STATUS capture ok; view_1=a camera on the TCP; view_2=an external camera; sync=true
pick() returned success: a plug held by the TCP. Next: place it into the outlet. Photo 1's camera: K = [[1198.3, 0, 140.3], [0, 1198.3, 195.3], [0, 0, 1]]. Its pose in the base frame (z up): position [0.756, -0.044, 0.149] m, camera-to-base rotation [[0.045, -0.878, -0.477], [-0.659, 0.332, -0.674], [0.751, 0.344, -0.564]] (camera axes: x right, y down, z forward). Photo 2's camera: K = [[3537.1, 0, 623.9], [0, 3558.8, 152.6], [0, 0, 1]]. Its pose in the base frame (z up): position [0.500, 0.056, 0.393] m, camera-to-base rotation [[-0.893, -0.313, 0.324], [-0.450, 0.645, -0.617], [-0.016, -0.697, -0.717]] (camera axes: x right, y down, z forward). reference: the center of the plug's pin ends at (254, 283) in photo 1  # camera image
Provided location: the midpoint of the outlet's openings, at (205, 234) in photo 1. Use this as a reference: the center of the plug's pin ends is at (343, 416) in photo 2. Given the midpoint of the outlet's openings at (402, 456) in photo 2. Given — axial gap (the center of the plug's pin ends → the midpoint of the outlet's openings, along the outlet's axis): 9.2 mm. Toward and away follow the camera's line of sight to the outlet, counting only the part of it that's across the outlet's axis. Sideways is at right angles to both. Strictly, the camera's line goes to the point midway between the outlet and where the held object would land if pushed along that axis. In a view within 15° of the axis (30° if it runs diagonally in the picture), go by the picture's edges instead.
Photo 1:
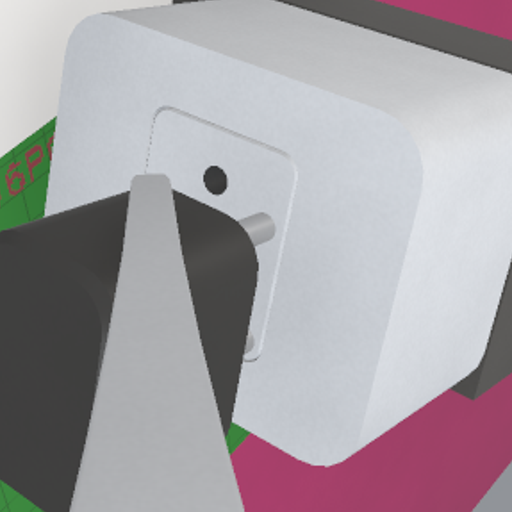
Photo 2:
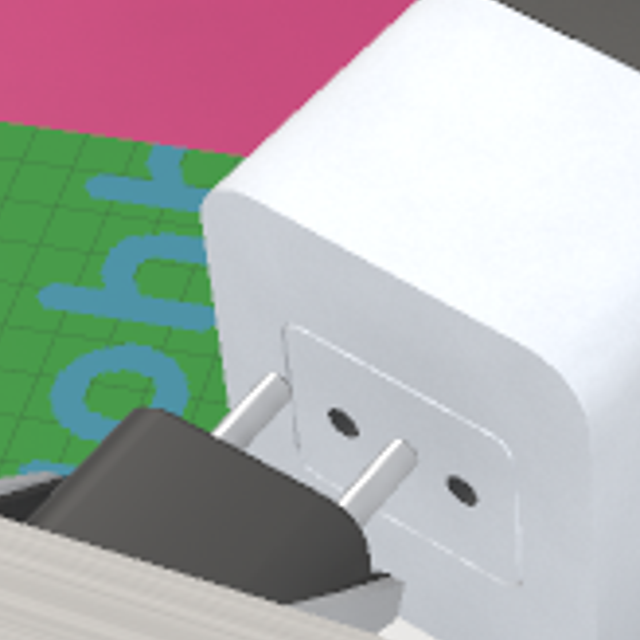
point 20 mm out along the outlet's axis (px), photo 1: (125, 262)
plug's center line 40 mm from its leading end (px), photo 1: (65, 367)
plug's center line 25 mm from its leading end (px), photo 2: (215, 557)
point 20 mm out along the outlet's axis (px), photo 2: (301, 561)
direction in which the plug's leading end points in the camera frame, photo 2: [0.56, -0.62, 0.56]
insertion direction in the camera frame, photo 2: [0.58, -0.59, 0.56]
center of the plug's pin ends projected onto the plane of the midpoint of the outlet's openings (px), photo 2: (390, 368)
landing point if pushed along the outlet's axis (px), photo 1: (288, 268)

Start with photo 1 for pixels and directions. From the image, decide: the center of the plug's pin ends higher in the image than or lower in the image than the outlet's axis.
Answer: lower

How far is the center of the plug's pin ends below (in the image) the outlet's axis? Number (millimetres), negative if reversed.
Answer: 9.9

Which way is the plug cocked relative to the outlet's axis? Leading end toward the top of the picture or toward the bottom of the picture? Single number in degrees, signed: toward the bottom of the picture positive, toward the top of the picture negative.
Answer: -1

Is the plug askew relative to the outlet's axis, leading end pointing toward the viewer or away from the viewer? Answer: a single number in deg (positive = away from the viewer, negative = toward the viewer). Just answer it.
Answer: -2

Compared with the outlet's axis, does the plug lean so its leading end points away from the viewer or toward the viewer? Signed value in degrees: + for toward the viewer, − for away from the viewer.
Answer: 2

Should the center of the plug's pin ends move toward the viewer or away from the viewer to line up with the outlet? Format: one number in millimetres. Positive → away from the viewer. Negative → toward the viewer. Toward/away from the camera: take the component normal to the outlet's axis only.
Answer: 13.1
